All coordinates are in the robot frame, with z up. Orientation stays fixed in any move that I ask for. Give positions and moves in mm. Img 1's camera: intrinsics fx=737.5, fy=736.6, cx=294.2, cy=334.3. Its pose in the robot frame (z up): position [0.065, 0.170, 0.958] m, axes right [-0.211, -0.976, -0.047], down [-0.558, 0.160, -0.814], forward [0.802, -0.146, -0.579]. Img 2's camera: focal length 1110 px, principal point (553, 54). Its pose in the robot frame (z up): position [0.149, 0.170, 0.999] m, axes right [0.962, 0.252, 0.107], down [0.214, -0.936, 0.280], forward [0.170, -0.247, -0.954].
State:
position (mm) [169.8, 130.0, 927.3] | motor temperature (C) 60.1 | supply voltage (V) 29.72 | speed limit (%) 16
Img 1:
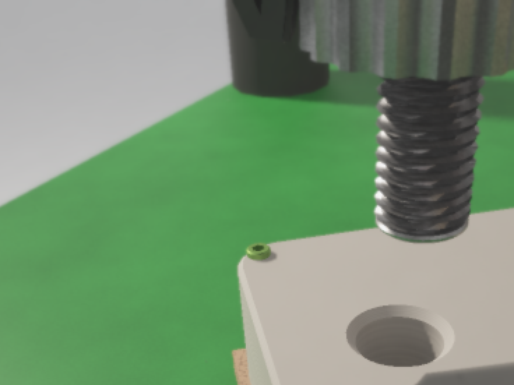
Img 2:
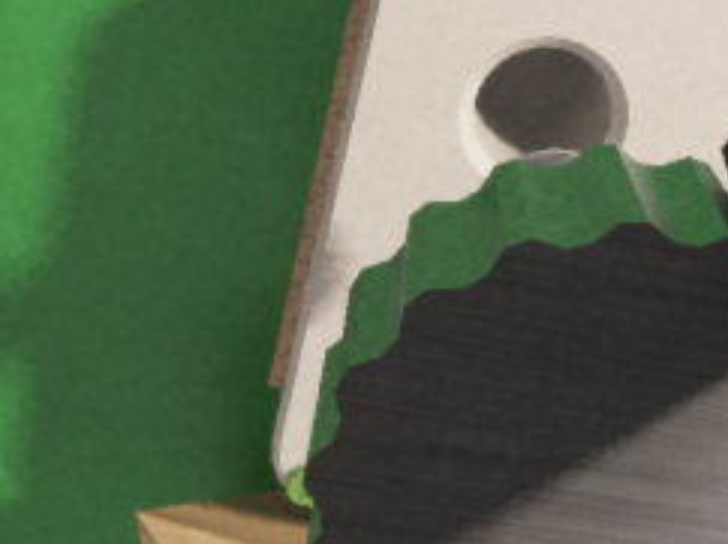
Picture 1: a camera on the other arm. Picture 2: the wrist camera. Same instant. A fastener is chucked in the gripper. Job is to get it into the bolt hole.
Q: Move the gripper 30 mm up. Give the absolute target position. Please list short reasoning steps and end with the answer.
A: Now at [169.8, 130.0, 927.3]
Move by [0.0, 0.0, 30.0]
x: 169.8 + 0.0 = 169.8
y: 130.0 + 0.0 = 130.0
z: 927.3 + 30.0 = 957.3
Answer: [169.8, 130.0, 957.3]
